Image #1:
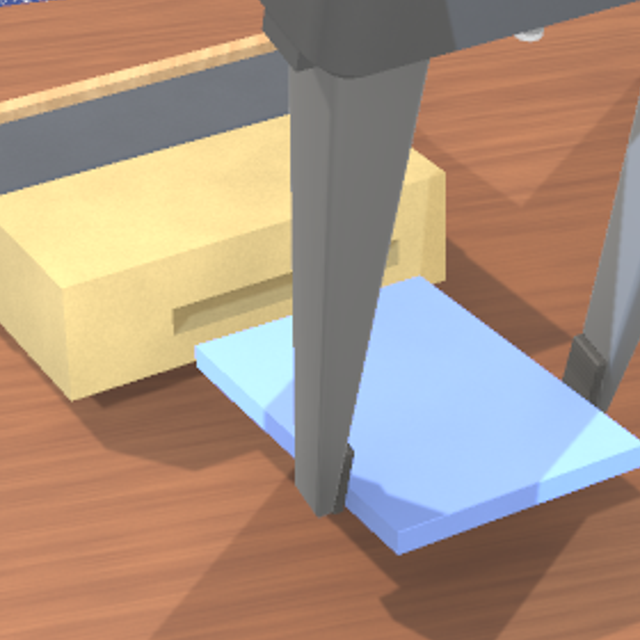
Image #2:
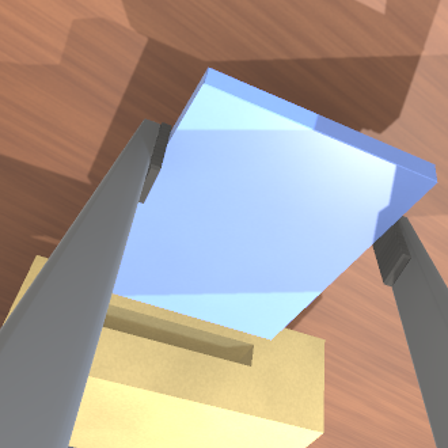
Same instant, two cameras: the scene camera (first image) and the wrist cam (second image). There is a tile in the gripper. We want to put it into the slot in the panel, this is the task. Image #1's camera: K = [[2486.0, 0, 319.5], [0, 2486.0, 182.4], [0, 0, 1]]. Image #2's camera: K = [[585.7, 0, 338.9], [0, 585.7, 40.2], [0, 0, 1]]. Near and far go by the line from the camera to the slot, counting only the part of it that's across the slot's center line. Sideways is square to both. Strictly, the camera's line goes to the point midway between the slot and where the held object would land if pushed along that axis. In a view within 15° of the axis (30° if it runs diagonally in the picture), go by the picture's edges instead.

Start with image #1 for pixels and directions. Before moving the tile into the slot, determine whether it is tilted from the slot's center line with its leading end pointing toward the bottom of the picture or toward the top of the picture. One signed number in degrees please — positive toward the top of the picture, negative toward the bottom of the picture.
-1
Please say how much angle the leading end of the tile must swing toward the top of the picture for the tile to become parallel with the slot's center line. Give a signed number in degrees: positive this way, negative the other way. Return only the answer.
1
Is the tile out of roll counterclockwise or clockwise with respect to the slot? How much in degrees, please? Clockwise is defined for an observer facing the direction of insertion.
0°
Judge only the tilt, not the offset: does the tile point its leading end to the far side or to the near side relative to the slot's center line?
far side
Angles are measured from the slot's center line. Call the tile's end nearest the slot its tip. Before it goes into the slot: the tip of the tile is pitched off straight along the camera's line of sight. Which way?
Away from the lens
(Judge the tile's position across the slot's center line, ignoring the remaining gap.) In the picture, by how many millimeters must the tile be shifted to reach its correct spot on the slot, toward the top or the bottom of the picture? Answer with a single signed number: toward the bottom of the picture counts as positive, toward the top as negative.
-2 mm
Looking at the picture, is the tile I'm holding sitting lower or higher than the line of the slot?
lower
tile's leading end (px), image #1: (310, 320)
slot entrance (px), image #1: (288, 286)
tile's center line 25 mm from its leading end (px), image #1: (372, 371)
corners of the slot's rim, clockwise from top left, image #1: (172, 309), (399, 238), (399, 264), (173, 335)
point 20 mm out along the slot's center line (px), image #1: (337, 329)
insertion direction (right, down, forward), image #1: [-0.50, -0.40, 0.77]
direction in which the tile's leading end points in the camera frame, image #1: [-0.49, -0.36, 0.79]
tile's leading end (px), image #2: (184, 305)
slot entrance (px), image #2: (163, 331)
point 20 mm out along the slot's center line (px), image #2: (190, 294)
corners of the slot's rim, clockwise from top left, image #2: (69, 293), (253, 344), (251, 366), (60, 315)
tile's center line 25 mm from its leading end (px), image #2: (221, 259)
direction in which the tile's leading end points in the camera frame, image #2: [-0.50, 0.69, 0.52]
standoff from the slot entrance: 11 mm
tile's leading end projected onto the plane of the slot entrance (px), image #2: (169, 325)
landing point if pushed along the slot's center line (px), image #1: (283, 296)
